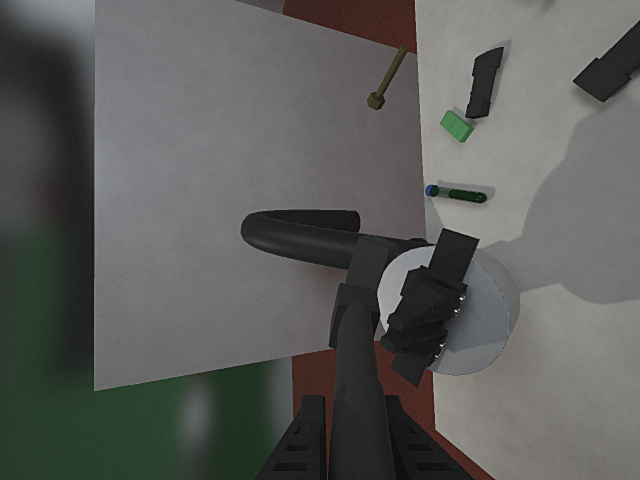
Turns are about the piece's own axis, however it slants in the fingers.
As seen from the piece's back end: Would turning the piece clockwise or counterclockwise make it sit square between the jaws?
counterclockwise

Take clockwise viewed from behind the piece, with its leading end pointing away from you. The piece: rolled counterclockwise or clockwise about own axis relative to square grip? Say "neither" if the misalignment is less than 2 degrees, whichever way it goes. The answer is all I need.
clockwise

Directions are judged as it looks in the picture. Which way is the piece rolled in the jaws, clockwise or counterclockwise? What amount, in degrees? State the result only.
9 degrees clockwise
